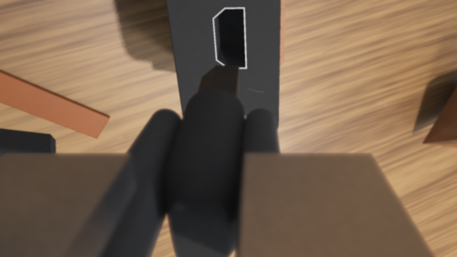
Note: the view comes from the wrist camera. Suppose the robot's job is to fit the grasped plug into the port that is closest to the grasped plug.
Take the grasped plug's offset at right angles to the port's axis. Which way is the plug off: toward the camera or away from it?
Away from the camera, 2 mm.
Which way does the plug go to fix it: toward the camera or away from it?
Toward the camera, 2 mm.
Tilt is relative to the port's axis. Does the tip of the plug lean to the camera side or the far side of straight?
It leans to the far side, by 2°.
